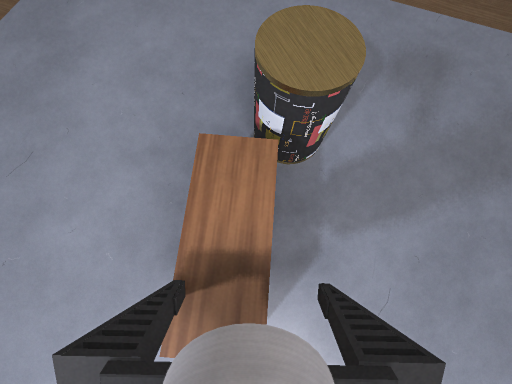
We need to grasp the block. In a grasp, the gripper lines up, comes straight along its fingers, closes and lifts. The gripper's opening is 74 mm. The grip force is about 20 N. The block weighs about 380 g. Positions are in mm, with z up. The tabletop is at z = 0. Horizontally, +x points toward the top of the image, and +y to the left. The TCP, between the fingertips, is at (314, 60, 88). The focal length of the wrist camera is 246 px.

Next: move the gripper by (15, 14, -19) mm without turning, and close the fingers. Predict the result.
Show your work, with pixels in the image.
Open fingertips: (173, 261) and (287, 264)
Their height above the table: 69 mm
Way in: clear.
The fingers overlap it by 21 mm from their tips.
Width at the pads: 55 mm
Once gripped, the pads press on it head-on.
Weight: about 380 g
Center of mass: (232, 241)
The pads can hold that.
Answer: It's held firmly, and lifts cleanly.

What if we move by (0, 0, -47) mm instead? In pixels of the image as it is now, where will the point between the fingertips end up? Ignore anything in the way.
(251, 284)

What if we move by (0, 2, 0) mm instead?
(248, 289)

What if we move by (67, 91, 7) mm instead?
(103, 172)

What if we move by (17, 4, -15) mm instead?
(245, 259)

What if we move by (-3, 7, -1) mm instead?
(238, 294)

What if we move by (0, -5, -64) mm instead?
(258, 283)

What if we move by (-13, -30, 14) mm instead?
(313, 321)

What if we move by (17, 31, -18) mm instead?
(204, 260)
